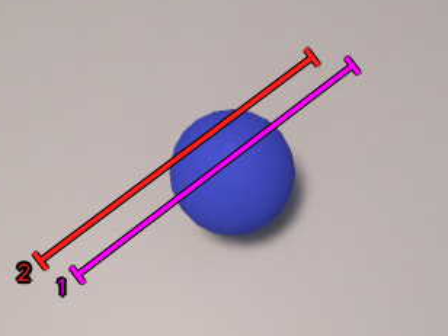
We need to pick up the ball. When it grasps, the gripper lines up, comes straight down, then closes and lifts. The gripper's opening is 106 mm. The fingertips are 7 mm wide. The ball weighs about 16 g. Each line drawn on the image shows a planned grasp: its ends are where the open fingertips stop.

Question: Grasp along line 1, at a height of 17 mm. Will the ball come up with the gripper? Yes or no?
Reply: Yes
